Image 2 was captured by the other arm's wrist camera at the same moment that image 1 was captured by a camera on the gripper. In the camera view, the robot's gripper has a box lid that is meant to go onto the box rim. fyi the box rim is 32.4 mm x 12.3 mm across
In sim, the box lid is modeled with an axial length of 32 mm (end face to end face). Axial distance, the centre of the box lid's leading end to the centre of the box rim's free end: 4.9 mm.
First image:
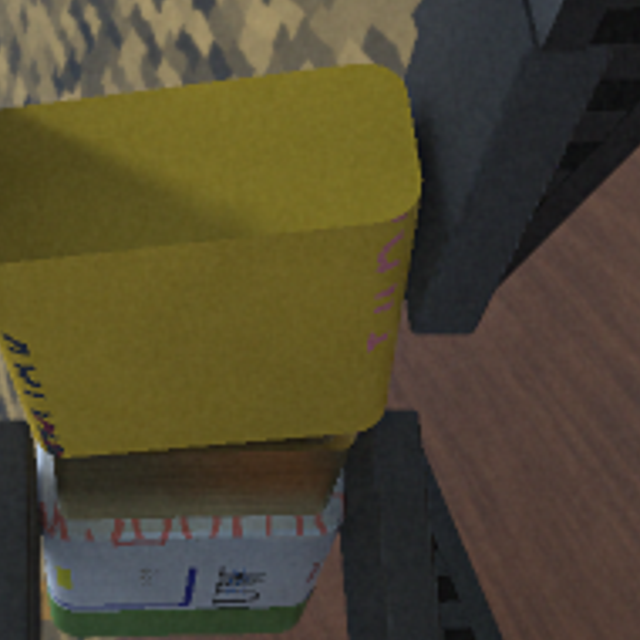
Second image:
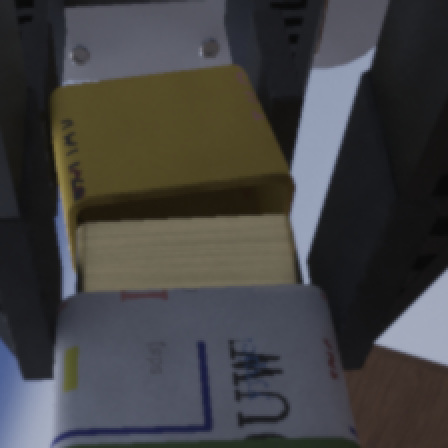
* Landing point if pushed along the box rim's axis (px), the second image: (182, 251)
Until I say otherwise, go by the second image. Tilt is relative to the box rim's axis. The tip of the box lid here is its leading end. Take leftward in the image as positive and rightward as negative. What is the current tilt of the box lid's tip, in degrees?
-8°
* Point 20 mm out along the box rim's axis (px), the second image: (176, 172)
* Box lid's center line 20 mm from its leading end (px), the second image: (159, 157)
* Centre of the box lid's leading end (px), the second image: (180, 230)
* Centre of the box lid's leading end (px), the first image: (204, 379)
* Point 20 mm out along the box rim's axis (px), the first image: (216, 292)
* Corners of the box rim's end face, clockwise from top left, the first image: (50, 357), (345, 349), (357, 449), (51, 456)
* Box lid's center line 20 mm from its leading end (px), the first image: (191, 258)
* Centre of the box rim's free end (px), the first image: (200, 402)
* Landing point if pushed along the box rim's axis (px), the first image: (200, 403)
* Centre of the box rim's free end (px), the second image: (182, 252)
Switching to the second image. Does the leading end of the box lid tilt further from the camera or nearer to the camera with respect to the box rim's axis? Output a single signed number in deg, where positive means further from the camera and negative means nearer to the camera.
0
